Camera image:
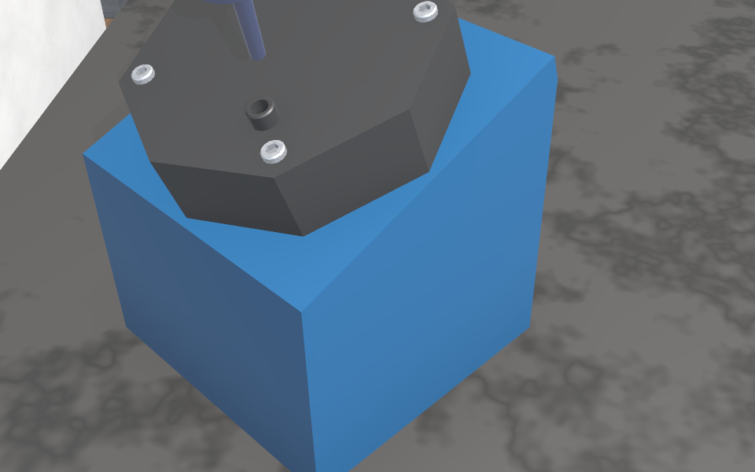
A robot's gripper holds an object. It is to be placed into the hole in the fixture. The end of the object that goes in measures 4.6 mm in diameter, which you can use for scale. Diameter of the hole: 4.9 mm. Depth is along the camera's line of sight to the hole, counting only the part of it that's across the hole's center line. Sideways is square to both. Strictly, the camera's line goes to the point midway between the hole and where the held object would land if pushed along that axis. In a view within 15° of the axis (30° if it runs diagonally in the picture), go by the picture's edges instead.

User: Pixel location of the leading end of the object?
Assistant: [258, 55]
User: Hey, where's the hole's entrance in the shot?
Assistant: [259, 106]
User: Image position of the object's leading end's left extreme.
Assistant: [250, 58]
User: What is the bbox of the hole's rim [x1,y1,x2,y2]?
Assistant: [249, 99, 268, 113]
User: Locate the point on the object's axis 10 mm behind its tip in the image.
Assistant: [248, 21]
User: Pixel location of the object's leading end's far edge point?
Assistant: [256, 50]
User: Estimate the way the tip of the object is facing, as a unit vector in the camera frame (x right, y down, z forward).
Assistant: [0.13, 0.61, 0.78]
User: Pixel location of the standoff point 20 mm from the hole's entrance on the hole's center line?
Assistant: [229, 45]
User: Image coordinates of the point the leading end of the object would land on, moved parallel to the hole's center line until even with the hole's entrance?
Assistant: [278, 98]
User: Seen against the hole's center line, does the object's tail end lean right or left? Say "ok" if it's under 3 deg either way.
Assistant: Right
